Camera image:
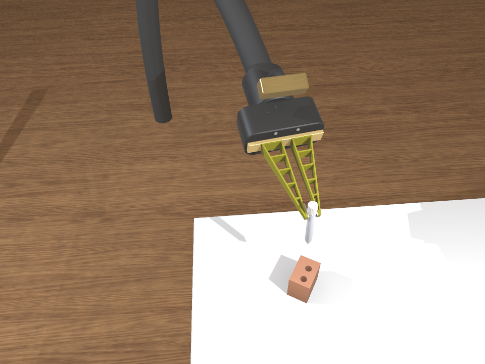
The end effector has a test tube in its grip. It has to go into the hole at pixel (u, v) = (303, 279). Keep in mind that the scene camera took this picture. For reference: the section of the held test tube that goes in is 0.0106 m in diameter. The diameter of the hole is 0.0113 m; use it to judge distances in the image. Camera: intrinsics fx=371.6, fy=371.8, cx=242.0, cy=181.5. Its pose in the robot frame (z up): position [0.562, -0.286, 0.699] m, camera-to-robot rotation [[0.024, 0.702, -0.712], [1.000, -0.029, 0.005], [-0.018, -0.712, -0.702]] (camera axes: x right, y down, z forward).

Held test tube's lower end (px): [307, 242]
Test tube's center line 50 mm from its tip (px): [310, 223]
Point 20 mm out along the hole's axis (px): [304, 272]
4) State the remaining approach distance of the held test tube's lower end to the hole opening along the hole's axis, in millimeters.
Hard to tell at this size: probably 67 to 131 mm. A closer look would help.
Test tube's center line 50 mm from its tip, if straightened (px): [311, 221]
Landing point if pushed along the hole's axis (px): [302, 274]
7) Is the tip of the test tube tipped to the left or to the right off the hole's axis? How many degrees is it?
Right, 1°
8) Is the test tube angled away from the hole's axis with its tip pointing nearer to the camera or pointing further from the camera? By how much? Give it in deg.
Further, 4°
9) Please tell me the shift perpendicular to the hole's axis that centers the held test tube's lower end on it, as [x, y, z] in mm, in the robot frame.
[9.1, 1.0, 0.0]
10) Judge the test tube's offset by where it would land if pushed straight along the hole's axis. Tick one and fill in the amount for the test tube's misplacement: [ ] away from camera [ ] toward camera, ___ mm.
Away from camera, 8.4 mm
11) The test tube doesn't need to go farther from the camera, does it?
No, it doesn't.
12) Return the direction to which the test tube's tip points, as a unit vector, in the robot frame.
[-0.06, 0.04, -1.00]
